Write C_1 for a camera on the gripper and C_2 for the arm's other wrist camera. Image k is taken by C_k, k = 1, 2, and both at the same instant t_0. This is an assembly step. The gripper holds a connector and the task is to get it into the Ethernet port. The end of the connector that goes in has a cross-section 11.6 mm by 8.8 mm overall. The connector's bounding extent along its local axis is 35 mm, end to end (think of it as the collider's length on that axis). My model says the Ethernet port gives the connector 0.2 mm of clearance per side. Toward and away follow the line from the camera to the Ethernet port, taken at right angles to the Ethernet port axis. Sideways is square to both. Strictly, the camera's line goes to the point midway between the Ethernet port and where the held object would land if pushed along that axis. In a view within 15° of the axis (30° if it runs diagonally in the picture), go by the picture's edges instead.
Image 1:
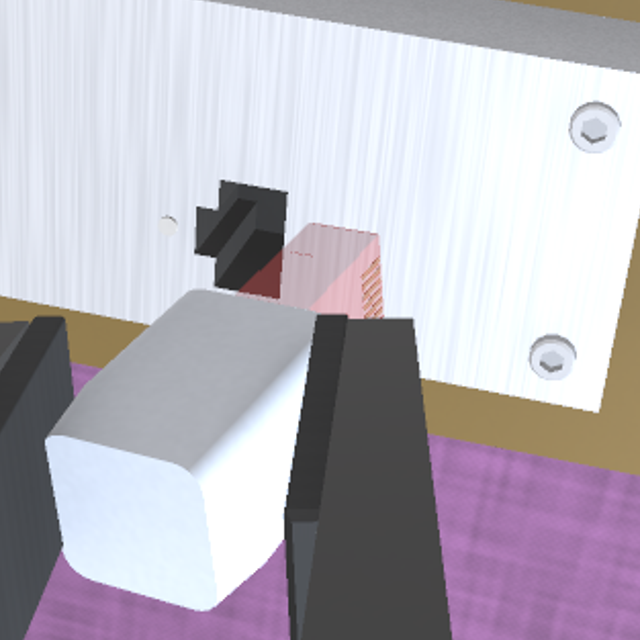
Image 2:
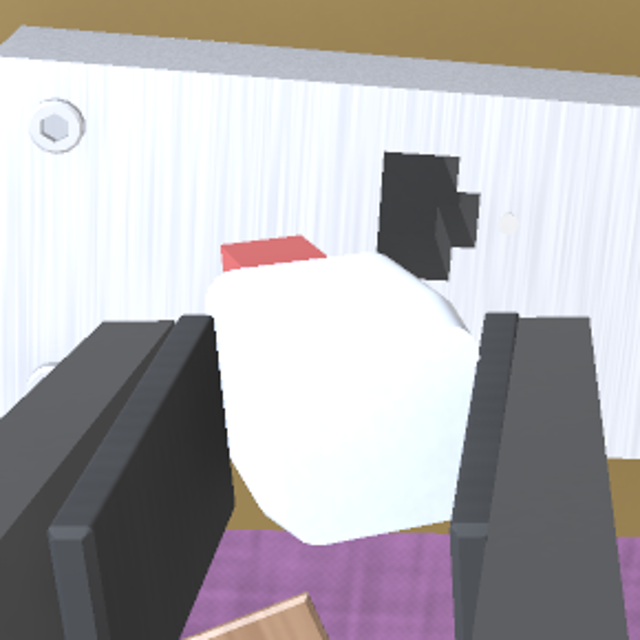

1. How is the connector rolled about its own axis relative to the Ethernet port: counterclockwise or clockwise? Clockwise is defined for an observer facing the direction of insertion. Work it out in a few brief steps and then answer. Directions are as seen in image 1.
Across its tip, its midline runs from (305, 276) to (395, 293)
Matched to the Ethernet port, that would run from (305, 271) to (395, 299)
So it's rolled about 8° counterclockwise
Final answer: Counterclockwise
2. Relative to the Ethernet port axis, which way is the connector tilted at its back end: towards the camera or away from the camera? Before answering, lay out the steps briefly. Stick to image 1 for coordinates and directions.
Tip at (349, 285)
30 mm back along its center line: (169, 481)
If it were straight, that would be at (253, 468)
The difference has a component of 61.8 px away from the camera
At about 11.26 px/mm, that's 61.8 / 11.26 = 5.5 mm
Its back end leans asin(5.5 / 30) = 11° that way, so its tip points towards the camera
Final answer: Away
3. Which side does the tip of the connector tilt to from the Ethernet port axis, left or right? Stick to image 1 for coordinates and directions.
Right
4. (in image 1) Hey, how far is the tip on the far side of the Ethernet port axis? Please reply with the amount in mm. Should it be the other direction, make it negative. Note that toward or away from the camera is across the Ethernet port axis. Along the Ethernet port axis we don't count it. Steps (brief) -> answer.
Image 1: tip at (349, 285), Ethernet port at (250, 240)
Image 2: tip at (267, 307), Ethernet port at (416, 217)
Let g be the gap along the axis, d the offset away from image 1's camera, and s the offset to the right in image 1
s ≈ 10.1 mm
In image 1 it looks -1.8 mm out along the axis: 0.49 g + 0.87 d - 0.06 s = -1.8
In image 2 it looks 4.0 mm out along the axis: 0.28 g - 0.7 d - 0.66 s = 4.0
Solving: g = 14.4 mm, d = -9.5 mm
Final answer: -9.5
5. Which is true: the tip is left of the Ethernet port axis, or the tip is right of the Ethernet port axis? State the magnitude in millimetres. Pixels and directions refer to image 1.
Right, 10.1 mm
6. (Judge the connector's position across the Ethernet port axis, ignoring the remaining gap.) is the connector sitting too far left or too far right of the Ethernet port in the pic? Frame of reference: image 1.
too far right
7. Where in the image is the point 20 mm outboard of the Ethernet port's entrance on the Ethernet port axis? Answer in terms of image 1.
(184, 332)
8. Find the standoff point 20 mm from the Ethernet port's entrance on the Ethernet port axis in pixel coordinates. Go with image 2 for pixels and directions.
(435, 285)
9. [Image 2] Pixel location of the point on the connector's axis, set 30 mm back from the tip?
(362, 411)
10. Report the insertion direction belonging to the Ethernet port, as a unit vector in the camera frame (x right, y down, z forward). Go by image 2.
[-0.18, -0.32, 0.93]
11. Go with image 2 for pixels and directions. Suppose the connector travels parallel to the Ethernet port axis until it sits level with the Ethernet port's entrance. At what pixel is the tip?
(269, 256)
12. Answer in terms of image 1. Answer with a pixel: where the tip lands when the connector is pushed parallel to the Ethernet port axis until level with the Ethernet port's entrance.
(382, 222)
